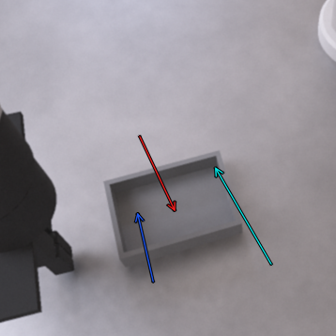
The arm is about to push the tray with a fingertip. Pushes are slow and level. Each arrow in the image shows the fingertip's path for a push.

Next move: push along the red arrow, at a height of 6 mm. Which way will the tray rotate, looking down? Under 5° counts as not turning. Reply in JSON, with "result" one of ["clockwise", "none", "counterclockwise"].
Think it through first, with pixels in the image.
The push goes from (139, 136) to (174, 210).
In the image, it goes mostly down.
The center of mass is at (174, 208).
The push's line passes through the center of mass.
Pushing down, through the center of mass, slides it with almost no turn.
Answer: {"result": "none"}
